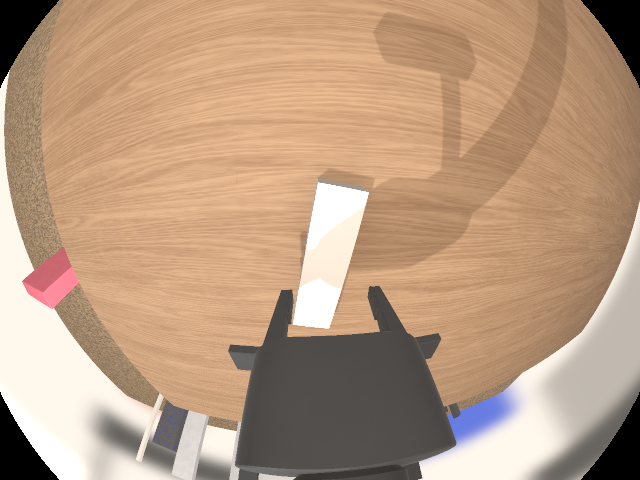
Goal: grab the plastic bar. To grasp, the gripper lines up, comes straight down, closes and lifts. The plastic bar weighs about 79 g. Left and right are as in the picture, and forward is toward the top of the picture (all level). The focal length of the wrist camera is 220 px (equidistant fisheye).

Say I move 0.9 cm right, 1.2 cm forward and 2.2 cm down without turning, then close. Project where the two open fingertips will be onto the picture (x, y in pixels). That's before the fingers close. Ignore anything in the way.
[304, 266] and [374, 263]

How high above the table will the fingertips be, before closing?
0.8 cm

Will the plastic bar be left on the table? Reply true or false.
true
